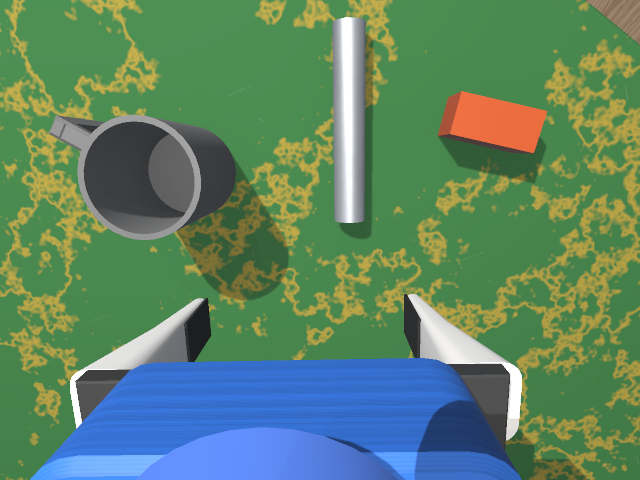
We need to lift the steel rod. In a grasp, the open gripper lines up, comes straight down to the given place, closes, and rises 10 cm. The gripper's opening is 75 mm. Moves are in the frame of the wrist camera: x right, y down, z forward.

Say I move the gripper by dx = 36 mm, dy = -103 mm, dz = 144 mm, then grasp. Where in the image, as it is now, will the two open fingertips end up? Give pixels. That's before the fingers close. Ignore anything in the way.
[311, 140] and [413, 136]

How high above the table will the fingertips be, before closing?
8 mm

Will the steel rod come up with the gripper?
Yes

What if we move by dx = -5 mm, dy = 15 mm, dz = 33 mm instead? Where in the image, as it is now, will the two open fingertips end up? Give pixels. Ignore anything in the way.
[217, 335] and [377, 332]

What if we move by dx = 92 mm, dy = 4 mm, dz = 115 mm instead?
[394, 290] and [508, 287]

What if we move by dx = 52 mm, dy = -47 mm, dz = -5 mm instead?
[345, 195] and [546, 189]

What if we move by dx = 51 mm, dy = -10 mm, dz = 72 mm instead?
[335, 275] and [469, 272]

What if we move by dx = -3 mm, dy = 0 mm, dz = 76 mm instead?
[240, 292] and [371, 289]

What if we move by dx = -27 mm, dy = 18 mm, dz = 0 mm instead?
[140, 362] and [333, 359]

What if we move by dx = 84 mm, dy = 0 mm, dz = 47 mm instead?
[402, 299] and [553, 296]

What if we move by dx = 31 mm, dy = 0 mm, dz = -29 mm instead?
[284, 333] and [522, 329]
